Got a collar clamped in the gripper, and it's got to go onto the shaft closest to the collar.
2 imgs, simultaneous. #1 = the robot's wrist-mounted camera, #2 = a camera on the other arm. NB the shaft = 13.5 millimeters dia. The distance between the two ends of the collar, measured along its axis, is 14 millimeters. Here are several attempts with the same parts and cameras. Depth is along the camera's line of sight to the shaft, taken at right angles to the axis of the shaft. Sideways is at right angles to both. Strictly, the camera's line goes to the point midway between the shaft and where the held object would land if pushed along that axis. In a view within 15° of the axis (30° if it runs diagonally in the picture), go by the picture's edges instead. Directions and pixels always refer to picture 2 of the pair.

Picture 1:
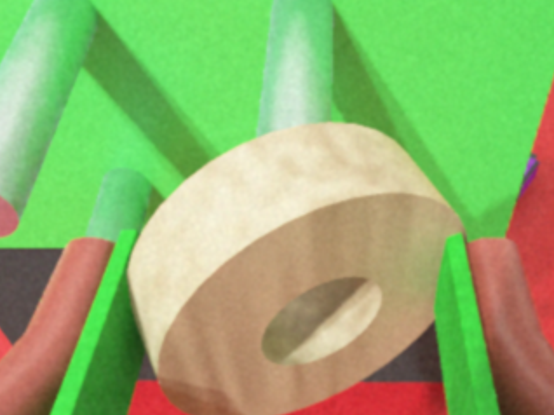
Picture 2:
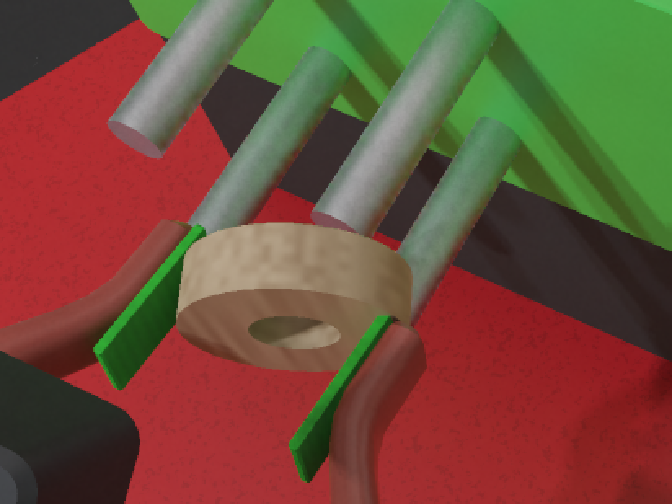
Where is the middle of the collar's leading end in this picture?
[300, 270]
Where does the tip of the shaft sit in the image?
[338, 230]
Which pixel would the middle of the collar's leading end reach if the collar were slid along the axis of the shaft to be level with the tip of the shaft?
[332, 219]
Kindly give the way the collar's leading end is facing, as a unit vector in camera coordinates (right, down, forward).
[-0.02, -0.91, 0.42]

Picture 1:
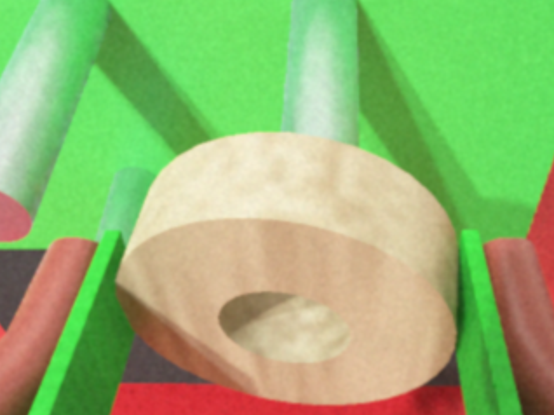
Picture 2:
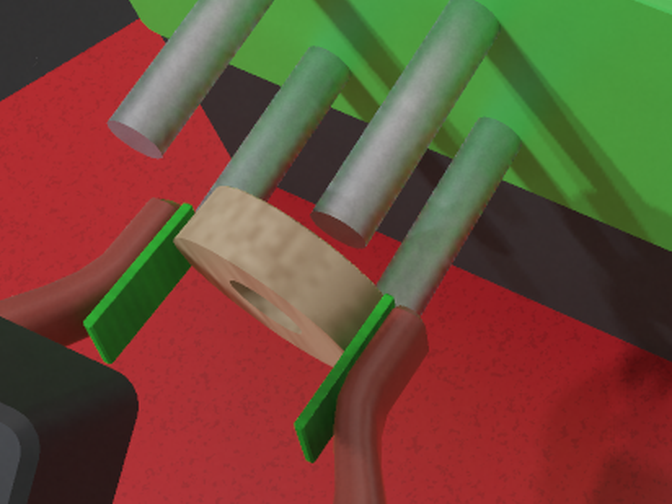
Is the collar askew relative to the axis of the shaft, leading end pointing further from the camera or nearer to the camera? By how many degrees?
Nearer, 5 degrees
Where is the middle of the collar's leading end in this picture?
[306, 255]
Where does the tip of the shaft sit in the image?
[338, 230]
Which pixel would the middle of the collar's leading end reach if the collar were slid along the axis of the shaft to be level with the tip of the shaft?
[327, 223]
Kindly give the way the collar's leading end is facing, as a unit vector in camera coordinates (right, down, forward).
[0.54, -0.78, 0.33]

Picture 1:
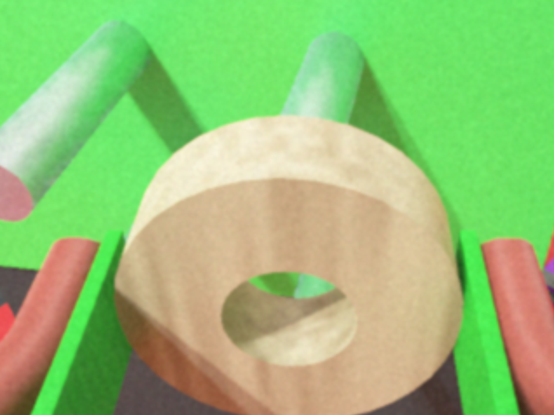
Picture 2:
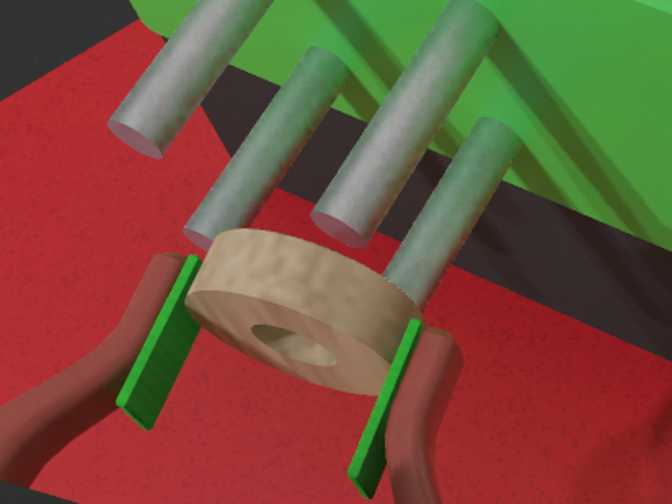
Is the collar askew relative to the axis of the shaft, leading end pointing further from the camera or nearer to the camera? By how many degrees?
Further, 4 degrees
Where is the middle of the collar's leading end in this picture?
[320, 285]
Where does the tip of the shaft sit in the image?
[338, 230]
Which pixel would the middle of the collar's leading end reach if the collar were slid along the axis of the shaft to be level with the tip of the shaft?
[355, 230]
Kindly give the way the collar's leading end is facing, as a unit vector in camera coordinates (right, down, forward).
[0.30, -0.86, 0.41]

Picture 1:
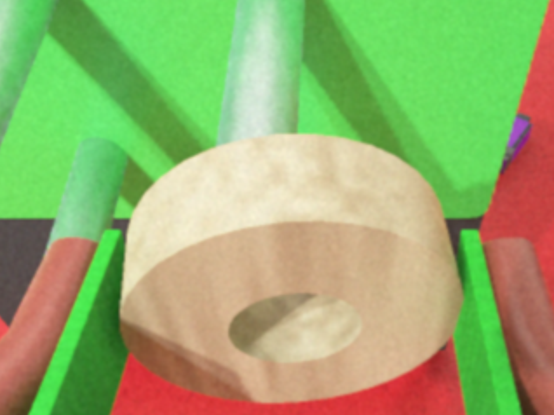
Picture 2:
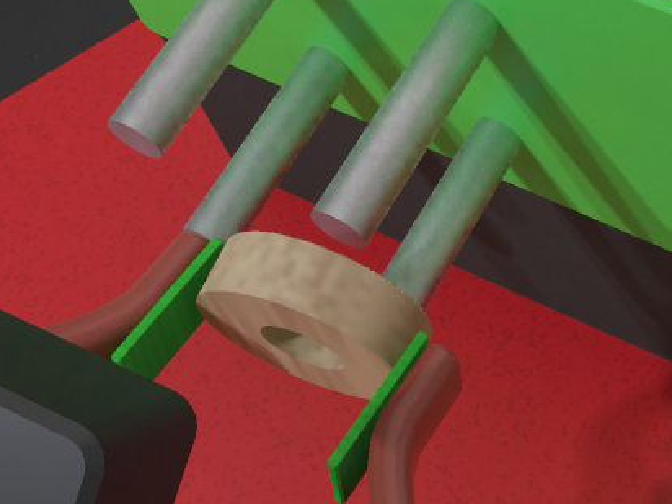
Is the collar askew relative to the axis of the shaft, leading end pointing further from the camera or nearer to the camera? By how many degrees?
Further, 3 degrees
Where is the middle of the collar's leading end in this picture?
[330, 289]
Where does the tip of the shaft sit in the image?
[338, 230]
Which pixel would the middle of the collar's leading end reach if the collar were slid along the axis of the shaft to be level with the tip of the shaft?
[363, 238]
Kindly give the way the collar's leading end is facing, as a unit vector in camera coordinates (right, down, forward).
[0.33, -0.85, 0.42]
